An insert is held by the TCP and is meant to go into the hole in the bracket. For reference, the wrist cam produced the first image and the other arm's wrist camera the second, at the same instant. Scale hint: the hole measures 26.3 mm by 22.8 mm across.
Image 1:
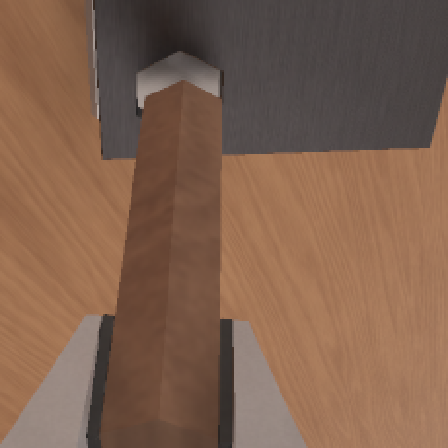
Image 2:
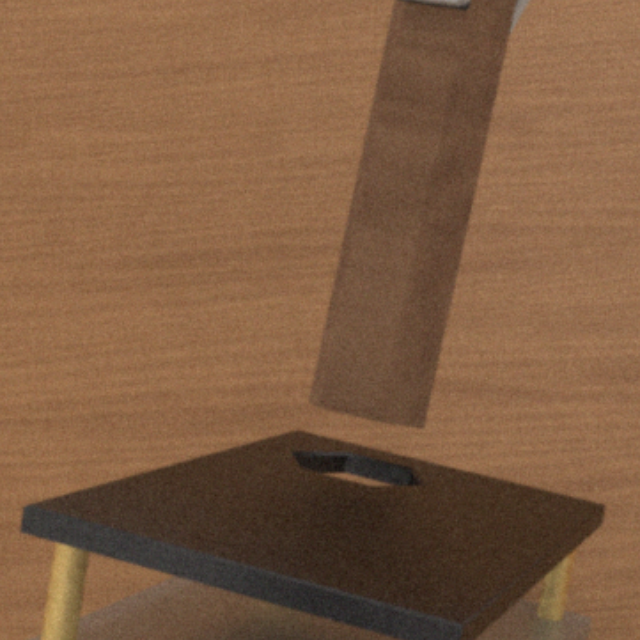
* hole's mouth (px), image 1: (179, 93)
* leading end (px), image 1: (183, 116)
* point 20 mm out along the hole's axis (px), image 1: (185, 137)
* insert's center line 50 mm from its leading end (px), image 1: (173, 250)
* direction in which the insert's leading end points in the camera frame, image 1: [0.03, -0.63, 0.77]
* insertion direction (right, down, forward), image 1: [-0.09, -0.63, 0.77]
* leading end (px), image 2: (365, 415)
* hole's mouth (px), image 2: (358, 468)
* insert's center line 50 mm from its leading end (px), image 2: (422, 150)
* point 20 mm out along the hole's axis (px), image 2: (377, 363)
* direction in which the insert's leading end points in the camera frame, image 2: [-0.21, 0.98, 0.04]
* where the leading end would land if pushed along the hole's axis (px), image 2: (356, 467)
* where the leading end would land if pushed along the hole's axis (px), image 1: (180, 95)

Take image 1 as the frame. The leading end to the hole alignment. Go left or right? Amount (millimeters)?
0 mm

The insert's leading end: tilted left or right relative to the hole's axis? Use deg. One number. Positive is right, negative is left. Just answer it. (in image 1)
7

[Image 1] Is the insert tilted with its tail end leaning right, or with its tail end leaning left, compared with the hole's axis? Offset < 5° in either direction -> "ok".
left

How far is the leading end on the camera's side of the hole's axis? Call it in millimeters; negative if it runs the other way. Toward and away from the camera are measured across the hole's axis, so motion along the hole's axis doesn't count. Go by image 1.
-1
